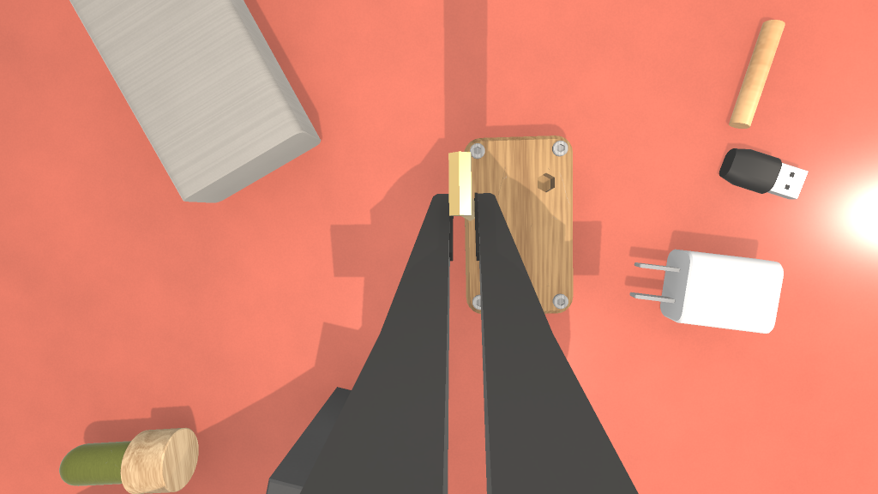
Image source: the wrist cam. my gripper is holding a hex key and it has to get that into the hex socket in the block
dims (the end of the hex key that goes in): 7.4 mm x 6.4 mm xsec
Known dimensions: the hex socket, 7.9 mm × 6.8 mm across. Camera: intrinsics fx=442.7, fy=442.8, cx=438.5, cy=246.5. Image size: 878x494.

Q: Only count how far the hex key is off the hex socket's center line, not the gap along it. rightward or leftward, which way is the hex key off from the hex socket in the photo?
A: leftward

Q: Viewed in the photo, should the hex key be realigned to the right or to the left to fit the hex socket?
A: Right

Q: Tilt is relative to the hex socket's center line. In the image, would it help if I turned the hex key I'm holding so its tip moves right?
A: No

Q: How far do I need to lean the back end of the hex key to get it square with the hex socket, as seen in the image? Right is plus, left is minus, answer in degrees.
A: 5°

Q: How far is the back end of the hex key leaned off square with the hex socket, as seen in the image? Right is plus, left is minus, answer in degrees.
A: -5°

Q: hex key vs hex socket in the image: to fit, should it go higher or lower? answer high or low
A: high

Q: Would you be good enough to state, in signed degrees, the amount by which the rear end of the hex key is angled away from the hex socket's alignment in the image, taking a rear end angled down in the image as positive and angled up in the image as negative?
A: -3°

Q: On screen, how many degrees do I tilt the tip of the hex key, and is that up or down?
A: 3°, up
